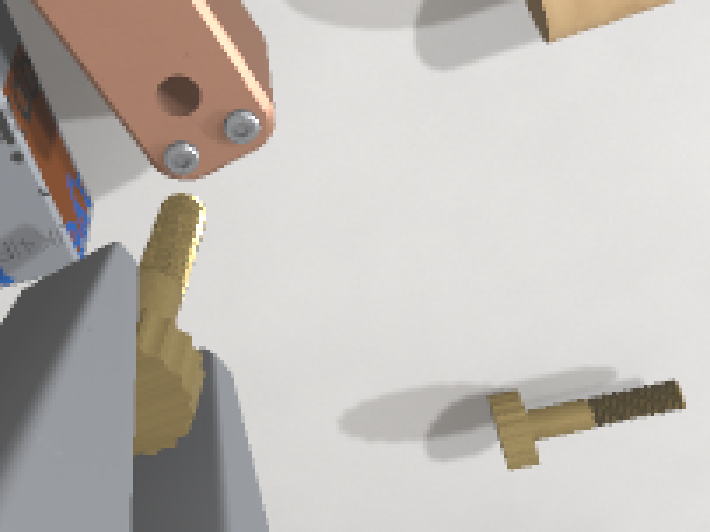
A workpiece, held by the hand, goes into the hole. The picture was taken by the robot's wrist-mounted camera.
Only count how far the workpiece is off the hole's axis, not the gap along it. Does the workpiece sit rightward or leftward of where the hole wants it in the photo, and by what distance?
Rightward, 1 mm

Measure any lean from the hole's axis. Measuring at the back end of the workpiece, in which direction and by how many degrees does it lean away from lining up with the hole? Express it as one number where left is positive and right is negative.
+9.5°

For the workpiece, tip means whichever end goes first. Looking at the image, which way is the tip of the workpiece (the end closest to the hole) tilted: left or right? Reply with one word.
right

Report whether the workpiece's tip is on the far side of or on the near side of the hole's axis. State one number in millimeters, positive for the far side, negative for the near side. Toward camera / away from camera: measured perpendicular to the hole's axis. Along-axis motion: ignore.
3
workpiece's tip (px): (184, 212)
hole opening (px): (178, 96)
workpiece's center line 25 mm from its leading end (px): (140, 342)
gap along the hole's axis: 25 mm
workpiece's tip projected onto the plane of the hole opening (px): (186, 114)
